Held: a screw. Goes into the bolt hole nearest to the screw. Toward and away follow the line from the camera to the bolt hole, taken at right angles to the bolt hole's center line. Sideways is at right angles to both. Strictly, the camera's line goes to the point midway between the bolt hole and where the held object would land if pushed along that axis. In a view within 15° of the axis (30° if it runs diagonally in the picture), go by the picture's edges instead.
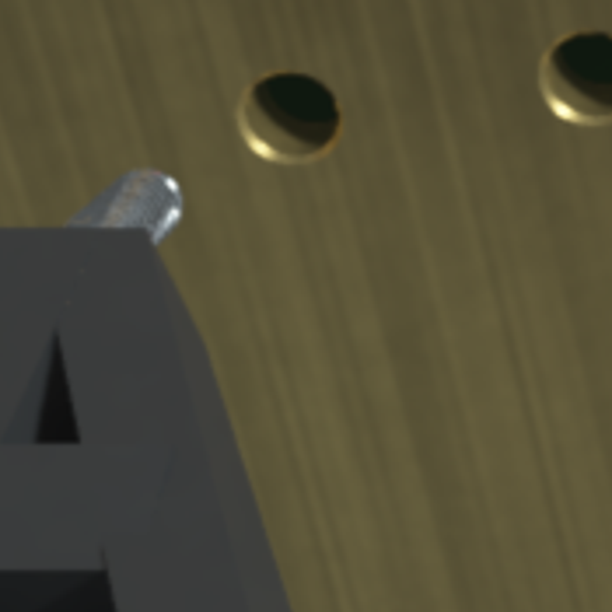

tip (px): (146, 203)
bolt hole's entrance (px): (290, 117)
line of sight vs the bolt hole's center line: 35°
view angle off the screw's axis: 29°
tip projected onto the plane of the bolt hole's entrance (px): (202, 123)
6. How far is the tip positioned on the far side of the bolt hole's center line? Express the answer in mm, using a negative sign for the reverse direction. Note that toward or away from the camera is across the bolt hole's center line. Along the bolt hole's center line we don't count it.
2.3
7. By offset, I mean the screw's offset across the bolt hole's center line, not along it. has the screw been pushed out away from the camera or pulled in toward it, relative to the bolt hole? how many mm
pushed out away from the camera, 2.3 mm
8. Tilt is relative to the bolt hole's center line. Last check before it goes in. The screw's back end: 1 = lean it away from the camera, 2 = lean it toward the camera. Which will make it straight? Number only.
1
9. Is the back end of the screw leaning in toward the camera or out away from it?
toward
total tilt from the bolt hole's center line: 13°
